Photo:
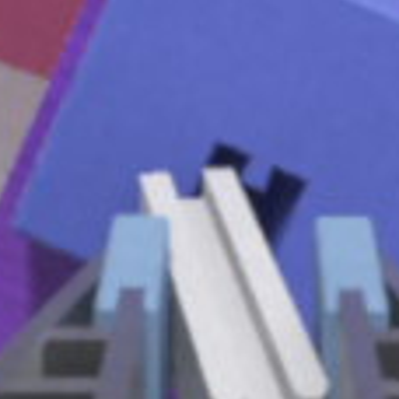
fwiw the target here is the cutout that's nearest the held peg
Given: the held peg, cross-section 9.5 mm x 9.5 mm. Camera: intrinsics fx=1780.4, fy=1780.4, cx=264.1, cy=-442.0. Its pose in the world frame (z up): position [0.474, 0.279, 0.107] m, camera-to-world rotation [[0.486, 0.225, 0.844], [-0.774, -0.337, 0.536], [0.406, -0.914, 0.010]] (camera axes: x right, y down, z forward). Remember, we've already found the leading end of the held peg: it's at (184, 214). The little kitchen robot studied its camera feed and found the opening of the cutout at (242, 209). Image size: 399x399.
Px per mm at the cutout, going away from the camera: 9.5
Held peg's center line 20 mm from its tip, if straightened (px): (176, 292)
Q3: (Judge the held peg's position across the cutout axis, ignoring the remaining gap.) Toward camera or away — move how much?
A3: 0.9 mm away from the camera.
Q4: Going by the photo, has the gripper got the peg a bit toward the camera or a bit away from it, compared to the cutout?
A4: A bit toward the camera, 0.9 mm.
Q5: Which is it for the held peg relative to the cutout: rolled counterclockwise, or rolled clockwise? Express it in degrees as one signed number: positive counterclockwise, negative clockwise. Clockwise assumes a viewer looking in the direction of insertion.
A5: +23.3
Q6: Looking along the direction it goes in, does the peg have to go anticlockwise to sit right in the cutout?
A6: No
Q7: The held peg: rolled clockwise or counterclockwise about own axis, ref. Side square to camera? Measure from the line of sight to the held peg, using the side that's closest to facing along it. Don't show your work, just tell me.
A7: Clockwise
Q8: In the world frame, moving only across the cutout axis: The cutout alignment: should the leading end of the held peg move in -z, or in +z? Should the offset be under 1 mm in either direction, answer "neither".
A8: +z
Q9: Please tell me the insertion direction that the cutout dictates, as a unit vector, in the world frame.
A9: [0.84, 0.54, 0.00]
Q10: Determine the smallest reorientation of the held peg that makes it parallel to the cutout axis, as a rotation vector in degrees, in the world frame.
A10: [0, 0, -12]
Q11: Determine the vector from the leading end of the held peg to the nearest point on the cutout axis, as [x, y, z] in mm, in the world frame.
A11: [3.2, -5.0, 1.3]
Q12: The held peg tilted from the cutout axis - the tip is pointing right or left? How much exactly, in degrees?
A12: 11.5° left
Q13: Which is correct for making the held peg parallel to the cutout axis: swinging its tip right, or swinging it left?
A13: Right
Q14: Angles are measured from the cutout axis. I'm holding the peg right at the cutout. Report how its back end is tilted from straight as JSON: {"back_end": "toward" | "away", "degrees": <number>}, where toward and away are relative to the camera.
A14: {"back_end": "away", "degrees": 4.3}
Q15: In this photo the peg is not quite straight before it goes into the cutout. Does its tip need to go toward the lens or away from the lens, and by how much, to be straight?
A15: Away from the lens, 4.3°
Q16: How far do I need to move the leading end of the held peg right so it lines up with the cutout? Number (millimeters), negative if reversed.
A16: +6.0
